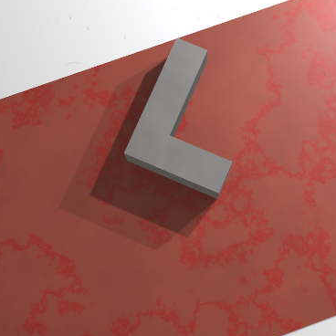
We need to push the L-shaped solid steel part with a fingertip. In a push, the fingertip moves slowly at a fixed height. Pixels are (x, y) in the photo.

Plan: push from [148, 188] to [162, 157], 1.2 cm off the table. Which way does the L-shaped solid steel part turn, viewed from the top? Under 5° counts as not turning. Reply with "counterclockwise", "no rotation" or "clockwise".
no rotation
